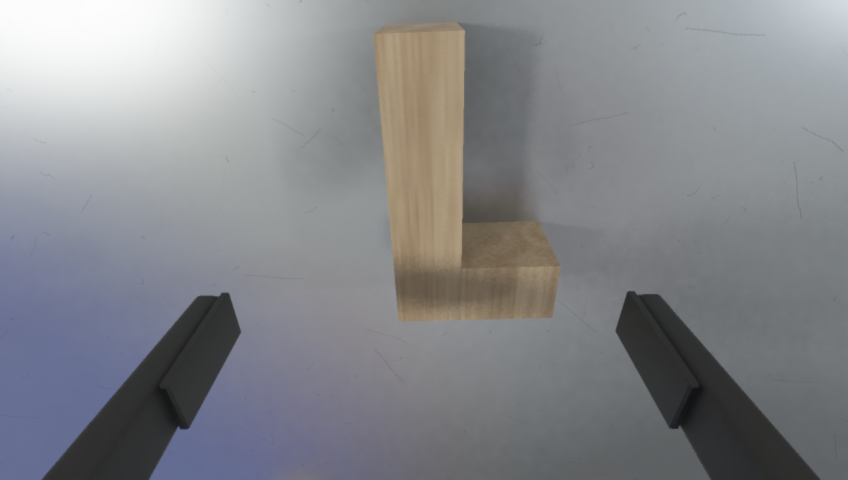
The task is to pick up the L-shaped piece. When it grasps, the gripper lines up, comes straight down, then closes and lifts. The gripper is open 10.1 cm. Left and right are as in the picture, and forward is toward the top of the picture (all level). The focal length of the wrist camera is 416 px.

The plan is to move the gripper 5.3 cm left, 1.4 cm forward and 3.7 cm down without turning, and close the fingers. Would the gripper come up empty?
Yes

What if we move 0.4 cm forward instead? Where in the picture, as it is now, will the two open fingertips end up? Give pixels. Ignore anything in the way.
(232, 300) and (623, 299)

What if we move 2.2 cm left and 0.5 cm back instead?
(158, 325) and (533, 324)

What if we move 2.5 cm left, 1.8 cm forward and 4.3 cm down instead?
(198, 185) and (503, 183)
